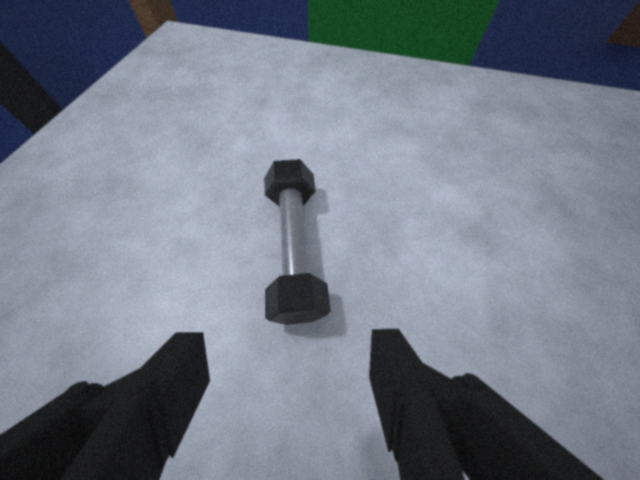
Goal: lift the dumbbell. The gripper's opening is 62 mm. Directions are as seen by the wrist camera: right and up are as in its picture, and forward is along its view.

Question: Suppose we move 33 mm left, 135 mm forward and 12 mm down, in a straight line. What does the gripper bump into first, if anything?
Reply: The dumbbell

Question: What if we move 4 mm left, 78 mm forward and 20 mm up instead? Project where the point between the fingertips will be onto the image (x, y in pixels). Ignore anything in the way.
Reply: (296, 275)

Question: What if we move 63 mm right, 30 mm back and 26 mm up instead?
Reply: (510, 306)

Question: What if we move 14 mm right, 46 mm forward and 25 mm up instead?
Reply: (323, 274)

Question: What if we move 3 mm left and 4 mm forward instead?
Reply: (282, 351)

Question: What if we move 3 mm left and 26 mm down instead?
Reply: (280, 424)

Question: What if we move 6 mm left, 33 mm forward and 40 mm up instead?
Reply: (285, 247)

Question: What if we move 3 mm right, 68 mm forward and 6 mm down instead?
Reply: (306, 318)

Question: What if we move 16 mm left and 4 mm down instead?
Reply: (246, 364)
